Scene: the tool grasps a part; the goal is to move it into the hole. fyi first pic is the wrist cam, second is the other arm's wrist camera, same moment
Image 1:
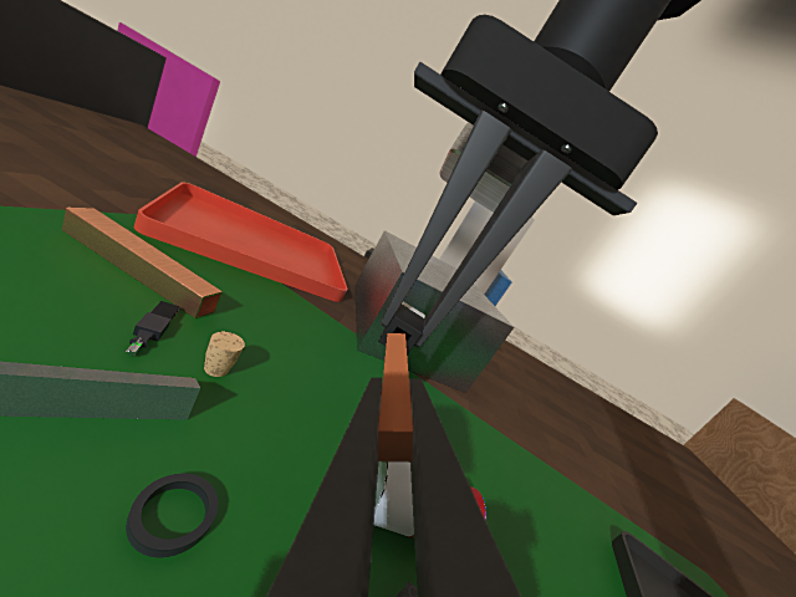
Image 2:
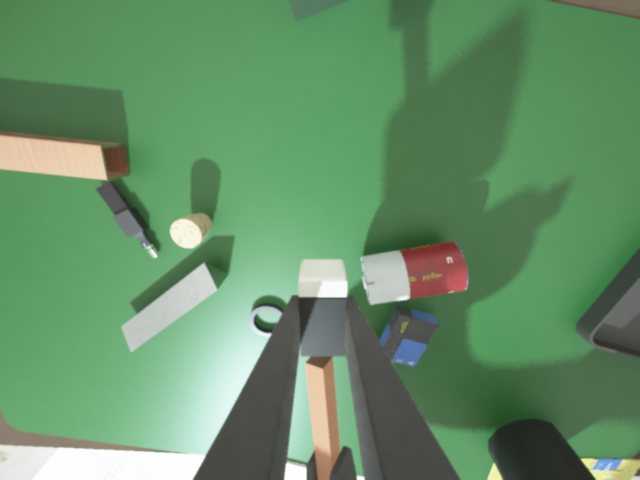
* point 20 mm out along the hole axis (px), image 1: [395, 353]
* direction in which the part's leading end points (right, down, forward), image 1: [0.00, -0.20, 0.98]
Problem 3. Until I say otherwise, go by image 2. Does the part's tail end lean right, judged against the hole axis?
yes
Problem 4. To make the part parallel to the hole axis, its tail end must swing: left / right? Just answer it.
left
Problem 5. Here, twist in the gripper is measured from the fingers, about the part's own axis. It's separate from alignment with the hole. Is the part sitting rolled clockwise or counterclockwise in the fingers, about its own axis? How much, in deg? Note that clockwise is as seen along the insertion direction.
0 degrees
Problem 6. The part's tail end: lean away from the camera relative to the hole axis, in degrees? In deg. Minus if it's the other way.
-5
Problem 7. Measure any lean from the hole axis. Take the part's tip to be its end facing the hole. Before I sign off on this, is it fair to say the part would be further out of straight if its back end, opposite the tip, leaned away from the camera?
No
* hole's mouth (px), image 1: [399, 337]
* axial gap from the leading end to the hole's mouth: 8.7 mm
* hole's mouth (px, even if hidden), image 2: [322, 341]
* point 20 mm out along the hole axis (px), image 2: [322, 378]
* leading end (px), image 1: [396, 342]
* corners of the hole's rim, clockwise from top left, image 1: [396, 326], [411, 335], [402, 349], [388, 339]
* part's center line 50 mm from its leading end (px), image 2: [327, 450]
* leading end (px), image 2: [319, 359]
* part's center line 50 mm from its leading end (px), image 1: [395, 391]
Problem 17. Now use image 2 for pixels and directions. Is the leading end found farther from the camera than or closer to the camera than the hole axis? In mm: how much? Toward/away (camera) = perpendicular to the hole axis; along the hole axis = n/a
closer, 0.5 mm
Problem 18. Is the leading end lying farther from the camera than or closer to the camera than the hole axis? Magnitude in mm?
closer, 0.5 mm
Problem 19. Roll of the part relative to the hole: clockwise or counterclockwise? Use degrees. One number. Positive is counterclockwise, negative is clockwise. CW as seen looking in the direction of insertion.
30
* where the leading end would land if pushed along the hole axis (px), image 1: [398, 335]
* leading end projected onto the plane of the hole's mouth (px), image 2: [319, 342]
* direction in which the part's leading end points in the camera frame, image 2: [-0.08, -0.96, -0.25]
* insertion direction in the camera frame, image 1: [0.11, -0.24, 0.96]
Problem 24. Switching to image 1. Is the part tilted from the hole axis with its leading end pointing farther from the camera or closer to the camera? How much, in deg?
farther, 4 degrees
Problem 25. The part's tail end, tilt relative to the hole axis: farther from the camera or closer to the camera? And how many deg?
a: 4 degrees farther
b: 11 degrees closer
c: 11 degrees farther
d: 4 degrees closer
d
